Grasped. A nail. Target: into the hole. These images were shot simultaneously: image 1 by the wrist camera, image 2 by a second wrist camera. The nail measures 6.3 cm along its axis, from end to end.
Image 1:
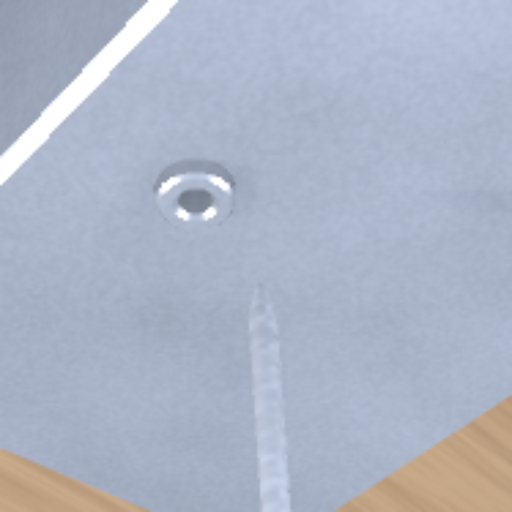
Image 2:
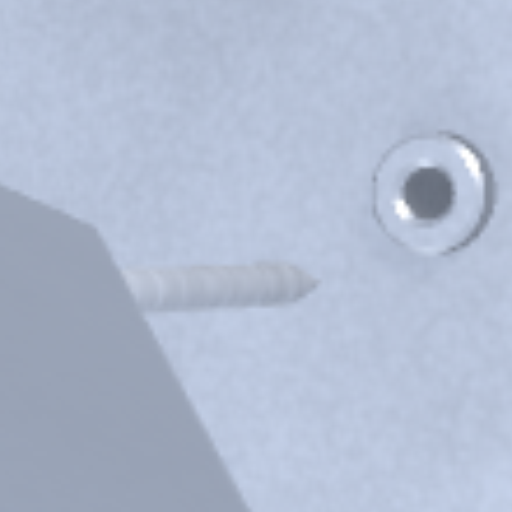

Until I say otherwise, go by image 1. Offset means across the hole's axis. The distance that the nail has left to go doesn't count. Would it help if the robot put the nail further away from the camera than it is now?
Yes
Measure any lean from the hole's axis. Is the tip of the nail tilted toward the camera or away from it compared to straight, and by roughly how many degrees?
Toward the camera, 3°
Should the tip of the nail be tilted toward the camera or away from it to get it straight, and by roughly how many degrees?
Away from the camera, 3°
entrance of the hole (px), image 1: (195, 205)
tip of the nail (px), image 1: (260, 279)
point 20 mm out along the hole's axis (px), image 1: (201, 374)
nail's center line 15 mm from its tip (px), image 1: (269, 417)
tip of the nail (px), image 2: (317, 282)
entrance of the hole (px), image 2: (424, 193)
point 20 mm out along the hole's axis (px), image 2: (281, 201)
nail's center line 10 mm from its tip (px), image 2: (232, 287)
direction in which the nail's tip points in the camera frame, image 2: [0.61, -0.05, 0.79]
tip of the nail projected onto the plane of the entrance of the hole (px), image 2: (386, 275)
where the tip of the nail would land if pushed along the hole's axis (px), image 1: (255, 196)
